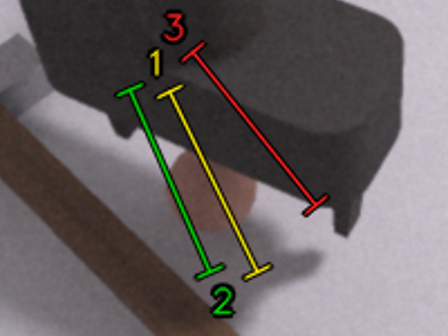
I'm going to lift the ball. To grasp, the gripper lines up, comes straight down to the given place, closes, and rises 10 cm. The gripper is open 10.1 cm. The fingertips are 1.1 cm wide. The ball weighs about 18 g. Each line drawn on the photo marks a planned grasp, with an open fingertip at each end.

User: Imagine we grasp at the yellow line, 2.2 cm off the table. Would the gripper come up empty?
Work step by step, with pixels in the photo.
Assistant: Open fingertips: [169, 91] and [257, 272]
Way in: clear.
The fingers overlap it by 1.7 cm from their tips.
Width at the pads: 3.7 cm
Once gripped, the pads press on it about 10° from head-on.
Weight: about 18 g
Center of mass: [212, 186], 0.1 cm horizontally from the middle of where it's gripped
The pads can hold that.
Answer: No.
